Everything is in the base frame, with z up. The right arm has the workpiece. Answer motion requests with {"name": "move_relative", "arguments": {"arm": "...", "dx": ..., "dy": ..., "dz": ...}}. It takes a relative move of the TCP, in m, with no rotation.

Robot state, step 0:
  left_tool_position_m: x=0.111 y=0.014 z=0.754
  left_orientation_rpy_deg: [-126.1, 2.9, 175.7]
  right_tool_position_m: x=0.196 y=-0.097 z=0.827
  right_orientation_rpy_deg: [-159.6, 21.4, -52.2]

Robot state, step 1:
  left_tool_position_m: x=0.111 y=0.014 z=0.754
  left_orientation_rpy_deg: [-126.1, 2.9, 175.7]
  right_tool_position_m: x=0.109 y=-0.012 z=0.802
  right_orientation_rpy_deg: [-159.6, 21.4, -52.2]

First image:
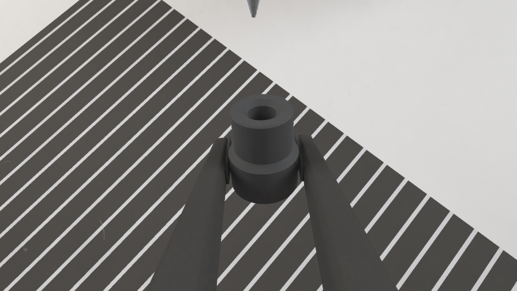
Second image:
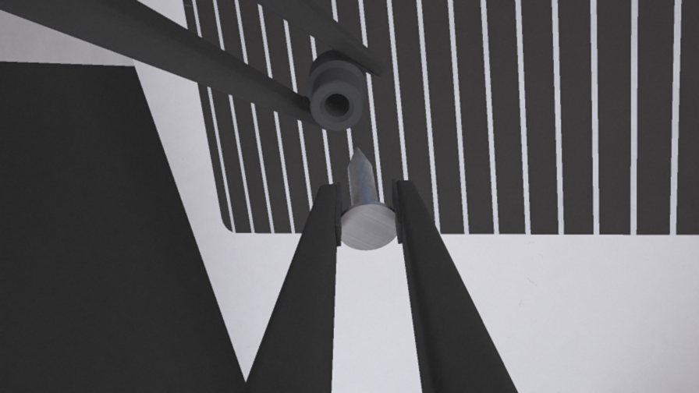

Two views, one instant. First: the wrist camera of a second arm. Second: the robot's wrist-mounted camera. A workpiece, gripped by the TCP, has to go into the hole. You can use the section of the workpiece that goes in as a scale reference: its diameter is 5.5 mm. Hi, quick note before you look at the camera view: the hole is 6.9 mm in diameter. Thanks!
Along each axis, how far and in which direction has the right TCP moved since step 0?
x=-0.087 y=0.085 z=-0.025
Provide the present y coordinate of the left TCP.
0.014
